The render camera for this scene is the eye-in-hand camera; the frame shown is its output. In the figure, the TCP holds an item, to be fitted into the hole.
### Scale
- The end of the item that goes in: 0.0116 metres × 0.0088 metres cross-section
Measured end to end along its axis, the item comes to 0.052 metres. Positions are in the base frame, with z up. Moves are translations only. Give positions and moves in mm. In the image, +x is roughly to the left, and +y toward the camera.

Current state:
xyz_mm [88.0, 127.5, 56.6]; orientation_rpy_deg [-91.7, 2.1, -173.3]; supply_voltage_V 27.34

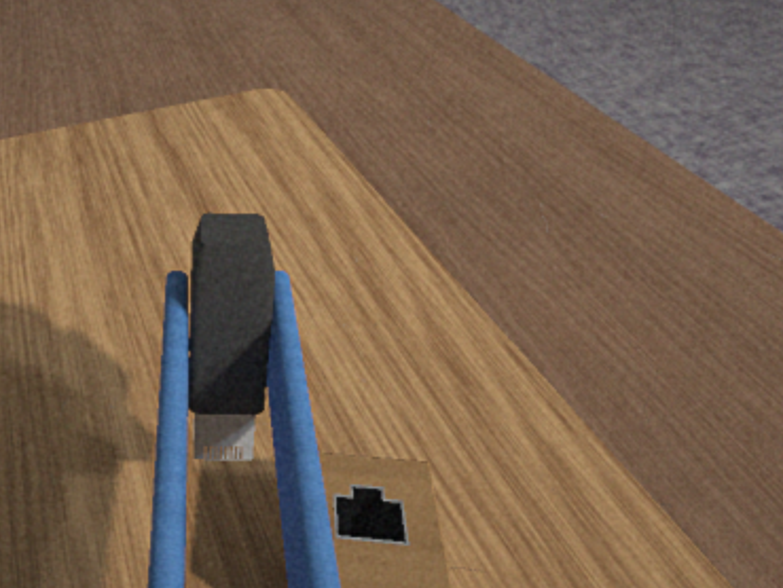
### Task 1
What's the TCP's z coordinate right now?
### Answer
56.6
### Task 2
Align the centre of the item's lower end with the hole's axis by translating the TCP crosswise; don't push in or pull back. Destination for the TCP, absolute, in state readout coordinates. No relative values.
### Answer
[59.7, 137.9, 56.6]
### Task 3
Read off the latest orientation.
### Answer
[-91.7, 2.1, -173.3]
